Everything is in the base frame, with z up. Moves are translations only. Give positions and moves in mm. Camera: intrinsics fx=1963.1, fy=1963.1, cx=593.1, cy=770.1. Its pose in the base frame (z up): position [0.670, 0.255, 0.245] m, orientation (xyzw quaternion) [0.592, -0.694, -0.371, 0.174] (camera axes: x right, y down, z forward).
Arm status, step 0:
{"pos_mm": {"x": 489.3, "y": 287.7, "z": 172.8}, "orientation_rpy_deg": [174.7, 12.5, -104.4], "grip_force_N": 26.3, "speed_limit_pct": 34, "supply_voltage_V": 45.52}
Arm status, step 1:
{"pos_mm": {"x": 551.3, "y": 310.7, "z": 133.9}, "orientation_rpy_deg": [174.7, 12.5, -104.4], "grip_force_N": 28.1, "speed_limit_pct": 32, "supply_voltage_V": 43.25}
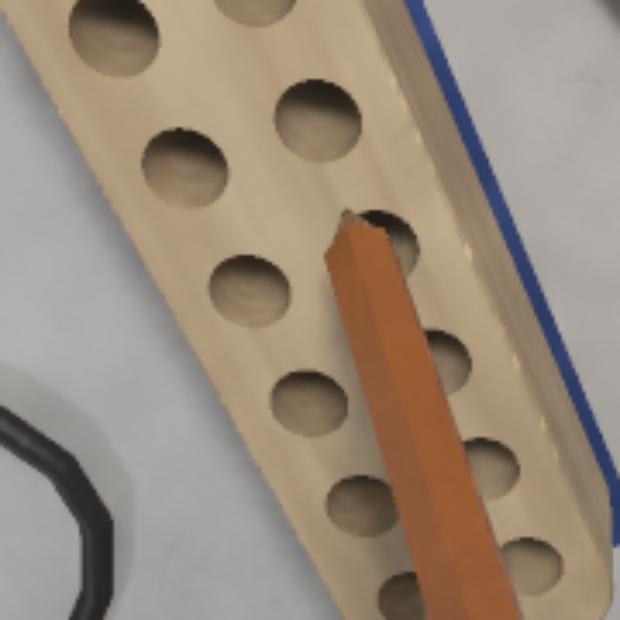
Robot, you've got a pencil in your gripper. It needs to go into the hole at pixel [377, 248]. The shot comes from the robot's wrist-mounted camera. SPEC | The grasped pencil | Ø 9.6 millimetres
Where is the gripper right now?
{"x": 551.3, "y": 310.7, "z": 133.9}
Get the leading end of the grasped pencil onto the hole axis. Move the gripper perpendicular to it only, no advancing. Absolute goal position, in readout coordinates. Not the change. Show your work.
Now at {"x": 551.3, "y": 310.7, "z": 133.9}
Move by {"x": -7.4, "y": -1.6, "z": -0.2}
x: 551.3 - 7.4 = 543.9
y: 310.7 - 1.6 = 309.1
z: 133.9 - 0.2 = 133.7
So: {"x": 543.9, "y": 309.1, "z": 133.7}
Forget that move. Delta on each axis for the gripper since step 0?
{"x": 62.0, "y": 23.0, "z": -38.9}
